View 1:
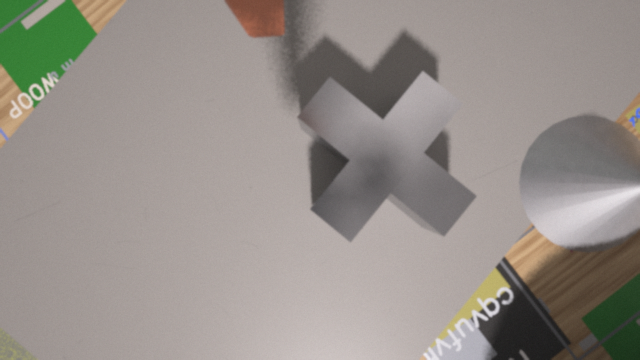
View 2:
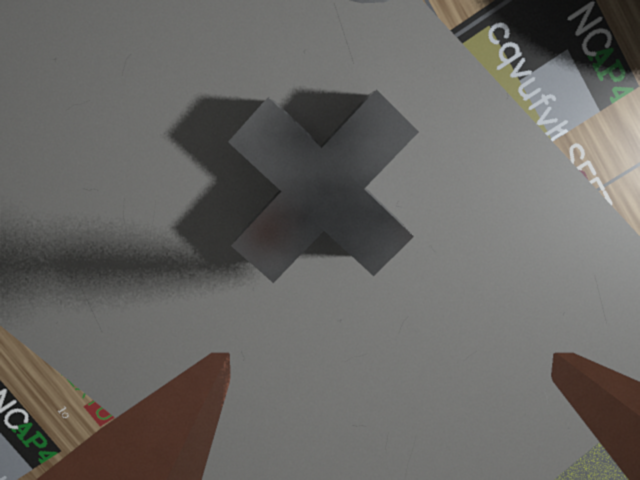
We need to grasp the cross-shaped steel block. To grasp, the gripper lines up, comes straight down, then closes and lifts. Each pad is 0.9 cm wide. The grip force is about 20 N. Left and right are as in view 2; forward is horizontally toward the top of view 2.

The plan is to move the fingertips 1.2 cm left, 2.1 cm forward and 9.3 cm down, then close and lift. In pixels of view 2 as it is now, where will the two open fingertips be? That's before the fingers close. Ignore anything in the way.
[235, 230] and [439, 230]

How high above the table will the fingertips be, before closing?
1.2 cm

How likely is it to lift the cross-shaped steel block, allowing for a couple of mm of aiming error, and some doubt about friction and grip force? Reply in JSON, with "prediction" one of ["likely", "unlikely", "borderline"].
{"prediction": "borderline"}

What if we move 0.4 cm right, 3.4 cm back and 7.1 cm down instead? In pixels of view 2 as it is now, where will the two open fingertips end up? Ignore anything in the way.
[268, 364] and [480, 364]

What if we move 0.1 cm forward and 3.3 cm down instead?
[244, 319] and [509, 319]
